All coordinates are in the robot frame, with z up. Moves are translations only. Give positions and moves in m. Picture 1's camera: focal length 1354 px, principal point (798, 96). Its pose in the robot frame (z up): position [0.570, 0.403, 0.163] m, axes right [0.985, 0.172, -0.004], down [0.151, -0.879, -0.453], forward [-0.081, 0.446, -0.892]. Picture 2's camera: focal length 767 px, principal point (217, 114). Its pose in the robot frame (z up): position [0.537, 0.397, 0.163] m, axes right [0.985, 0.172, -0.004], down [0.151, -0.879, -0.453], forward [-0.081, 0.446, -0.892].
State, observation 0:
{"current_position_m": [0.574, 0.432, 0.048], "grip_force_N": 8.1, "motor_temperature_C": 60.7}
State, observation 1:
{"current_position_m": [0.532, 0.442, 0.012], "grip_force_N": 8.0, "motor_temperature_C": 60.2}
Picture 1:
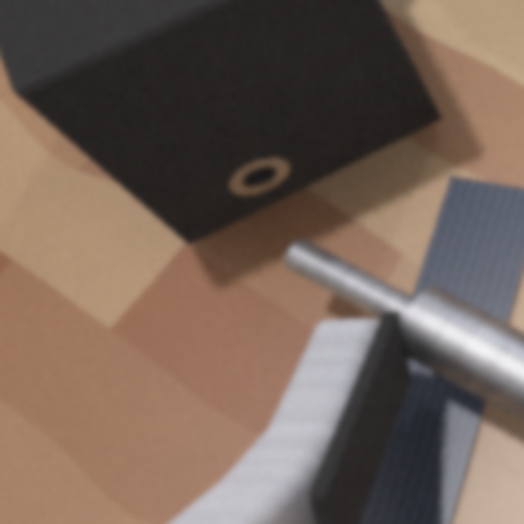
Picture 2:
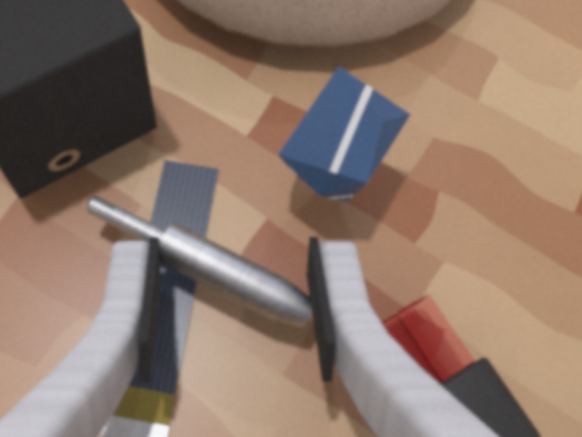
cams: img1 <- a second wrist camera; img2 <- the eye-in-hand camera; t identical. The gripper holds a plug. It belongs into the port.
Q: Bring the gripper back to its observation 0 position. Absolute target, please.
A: [0.574, 0.432, 0.048]
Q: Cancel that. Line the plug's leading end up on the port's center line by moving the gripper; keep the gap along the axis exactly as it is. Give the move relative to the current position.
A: [0.000, 0.000, -0.002]
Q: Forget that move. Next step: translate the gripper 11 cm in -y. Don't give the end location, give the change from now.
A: [0.000, -0.110, 0.000]
